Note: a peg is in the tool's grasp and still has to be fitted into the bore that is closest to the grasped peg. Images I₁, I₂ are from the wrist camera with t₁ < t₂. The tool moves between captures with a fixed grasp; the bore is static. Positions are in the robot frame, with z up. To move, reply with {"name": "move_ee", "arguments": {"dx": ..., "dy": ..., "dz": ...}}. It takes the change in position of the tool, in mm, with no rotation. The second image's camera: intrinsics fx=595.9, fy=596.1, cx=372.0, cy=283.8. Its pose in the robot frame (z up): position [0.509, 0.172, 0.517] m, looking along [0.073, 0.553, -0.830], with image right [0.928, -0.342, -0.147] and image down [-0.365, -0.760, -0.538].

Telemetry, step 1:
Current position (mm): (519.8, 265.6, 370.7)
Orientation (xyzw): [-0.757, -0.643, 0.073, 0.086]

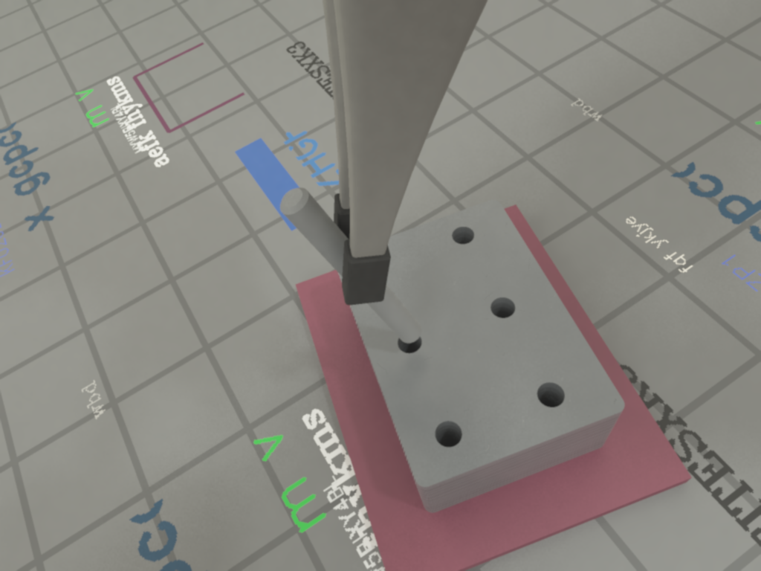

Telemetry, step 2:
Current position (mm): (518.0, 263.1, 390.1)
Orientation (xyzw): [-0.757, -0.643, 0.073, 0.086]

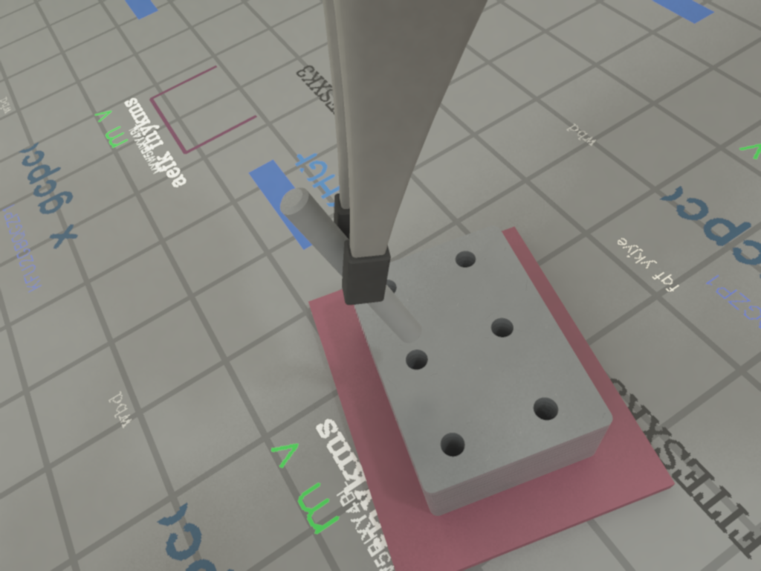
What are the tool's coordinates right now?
(518.0, 263.1, 390.1)
